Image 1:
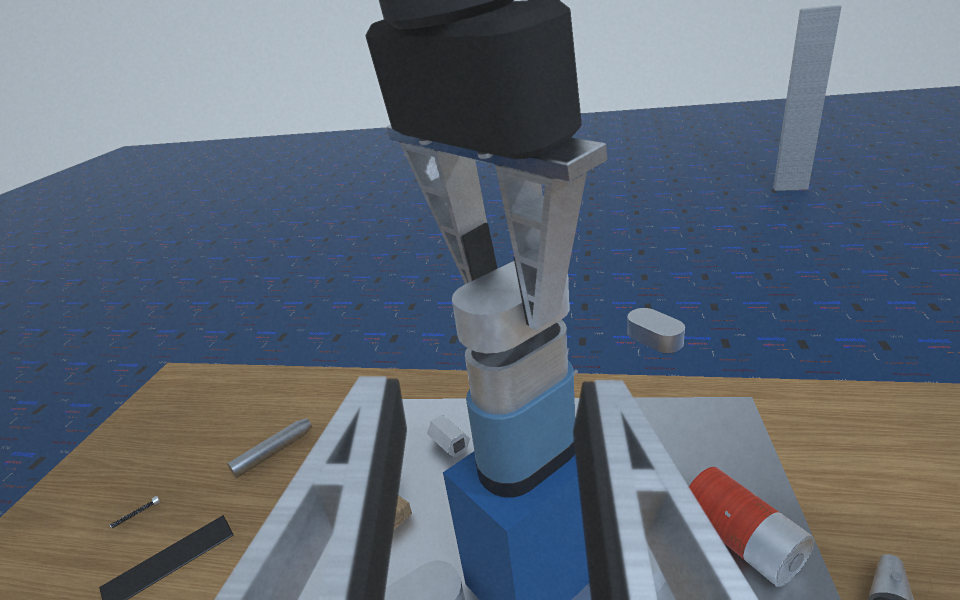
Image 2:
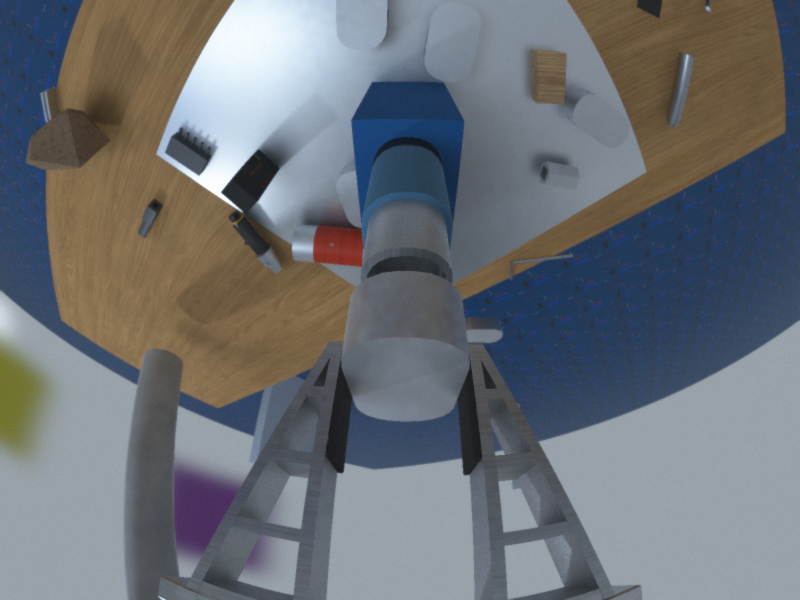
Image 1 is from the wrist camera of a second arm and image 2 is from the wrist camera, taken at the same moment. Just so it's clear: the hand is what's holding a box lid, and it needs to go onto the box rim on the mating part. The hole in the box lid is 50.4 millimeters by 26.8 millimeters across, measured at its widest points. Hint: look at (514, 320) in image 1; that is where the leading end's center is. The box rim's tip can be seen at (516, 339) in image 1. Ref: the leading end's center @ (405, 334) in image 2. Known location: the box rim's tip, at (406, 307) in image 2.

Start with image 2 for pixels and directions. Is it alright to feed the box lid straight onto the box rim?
Yes. It's lined up and straight, so guide it straight on.
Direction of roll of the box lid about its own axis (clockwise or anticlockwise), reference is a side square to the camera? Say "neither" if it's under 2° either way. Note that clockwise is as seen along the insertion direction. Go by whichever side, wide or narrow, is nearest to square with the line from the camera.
neither
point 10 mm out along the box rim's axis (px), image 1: (514, 320)
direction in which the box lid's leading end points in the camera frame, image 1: [0.11, 0.86, 0.49]
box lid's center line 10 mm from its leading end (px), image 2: (405, 364)
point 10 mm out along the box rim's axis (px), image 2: (405, 334)
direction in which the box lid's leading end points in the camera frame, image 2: [0.02, -0.77, 0.64]
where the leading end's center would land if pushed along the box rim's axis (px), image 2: (406, 307)
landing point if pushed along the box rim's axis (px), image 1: (516, 339)
